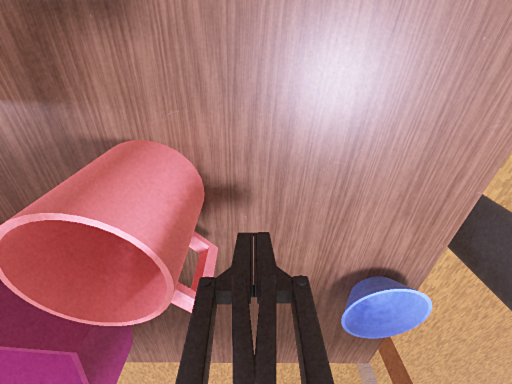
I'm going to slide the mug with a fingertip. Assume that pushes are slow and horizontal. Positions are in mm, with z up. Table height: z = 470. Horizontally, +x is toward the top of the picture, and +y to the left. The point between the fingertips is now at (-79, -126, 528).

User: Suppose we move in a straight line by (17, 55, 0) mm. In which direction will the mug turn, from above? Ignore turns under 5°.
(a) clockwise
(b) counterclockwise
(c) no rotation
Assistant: b

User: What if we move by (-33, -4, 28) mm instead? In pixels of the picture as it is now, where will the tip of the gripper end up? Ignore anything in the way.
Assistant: (261, 315)

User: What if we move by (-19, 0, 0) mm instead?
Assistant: (253, 260)
